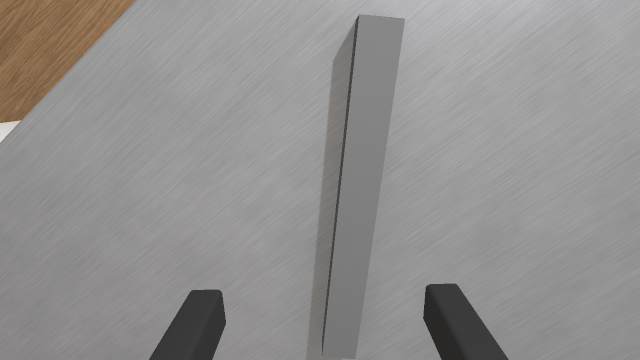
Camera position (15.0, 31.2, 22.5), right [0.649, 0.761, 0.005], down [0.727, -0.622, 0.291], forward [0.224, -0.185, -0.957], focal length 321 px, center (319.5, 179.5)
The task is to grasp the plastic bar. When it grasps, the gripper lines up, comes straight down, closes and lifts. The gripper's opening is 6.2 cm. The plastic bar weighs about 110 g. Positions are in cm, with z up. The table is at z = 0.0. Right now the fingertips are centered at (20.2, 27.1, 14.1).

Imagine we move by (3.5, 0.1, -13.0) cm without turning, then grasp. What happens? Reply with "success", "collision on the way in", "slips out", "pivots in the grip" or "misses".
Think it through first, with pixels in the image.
Open fingertips: (310, 216) and (396, 214)
Their height above the table: 1.1 cm
Way in: clear.
The fingers overlap it by 0.7 cm from their tips.
Width at the pads: 2.7 cm
Once gripped, the pads press on it about 5° from head-on.
Weight: about 110 g
Center of mass: (355, 209), 0.3 cm horizontally from the middle of where it's gripped
The pads can hold that.
Answer: success
